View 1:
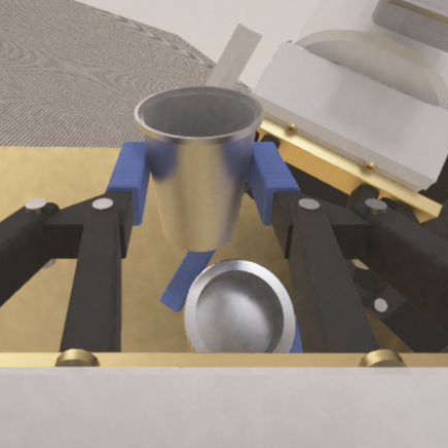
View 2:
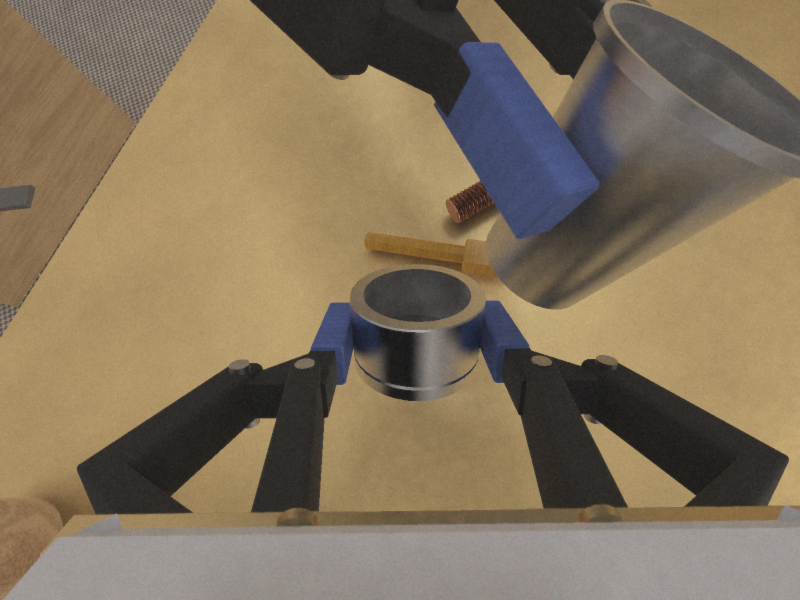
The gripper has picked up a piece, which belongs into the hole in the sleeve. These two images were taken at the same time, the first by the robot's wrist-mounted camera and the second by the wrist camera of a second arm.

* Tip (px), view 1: [199, 225]
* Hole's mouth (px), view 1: [239, 315]
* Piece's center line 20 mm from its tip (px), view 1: [199, 178]
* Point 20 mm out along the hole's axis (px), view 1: [247, 309]
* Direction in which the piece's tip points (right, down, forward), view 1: [0.03, 0.86, 0.50]
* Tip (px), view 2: [535, 261]
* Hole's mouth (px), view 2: [417, 292]
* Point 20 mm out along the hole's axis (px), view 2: [418, 227]
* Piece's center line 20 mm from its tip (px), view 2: [595, 201]
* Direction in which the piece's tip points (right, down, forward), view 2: [-0.29, 0.51, 0.81]
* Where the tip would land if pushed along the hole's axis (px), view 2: [524, 321]
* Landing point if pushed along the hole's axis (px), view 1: [198, 238]
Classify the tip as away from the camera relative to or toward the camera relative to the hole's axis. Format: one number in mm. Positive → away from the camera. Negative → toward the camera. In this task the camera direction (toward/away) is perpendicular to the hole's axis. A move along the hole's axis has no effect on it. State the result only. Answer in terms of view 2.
-10.2
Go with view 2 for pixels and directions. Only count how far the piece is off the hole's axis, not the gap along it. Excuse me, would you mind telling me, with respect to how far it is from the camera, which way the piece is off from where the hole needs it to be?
Too near the camera
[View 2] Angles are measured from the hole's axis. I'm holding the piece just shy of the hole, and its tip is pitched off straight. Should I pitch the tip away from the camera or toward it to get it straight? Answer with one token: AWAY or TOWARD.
TOWARD
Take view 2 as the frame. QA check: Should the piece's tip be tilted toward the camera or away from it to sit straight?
The tip should be tilted 23° toward the camera.
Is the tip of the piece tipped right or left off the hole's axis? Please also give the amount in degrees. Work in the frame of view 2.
22 deg left
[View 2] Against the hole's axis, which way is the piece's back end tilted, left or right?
Right
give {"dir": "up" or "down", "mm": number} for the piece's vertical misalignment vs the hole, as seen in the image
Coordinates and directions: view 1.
{"dir": "up", "mm": 28.3}
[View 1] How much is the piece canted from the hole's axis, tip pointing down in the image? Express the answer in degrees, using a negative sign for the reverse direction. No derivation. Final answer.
32
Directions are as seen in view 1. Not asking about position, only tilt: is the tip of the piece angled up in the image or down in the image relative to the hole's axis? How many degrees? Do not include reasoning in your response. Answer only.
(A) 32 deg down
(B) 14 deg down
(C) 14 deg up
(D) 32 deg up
A
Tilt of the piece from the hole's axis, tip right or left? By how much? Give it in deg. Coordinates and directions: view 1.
1 deg right
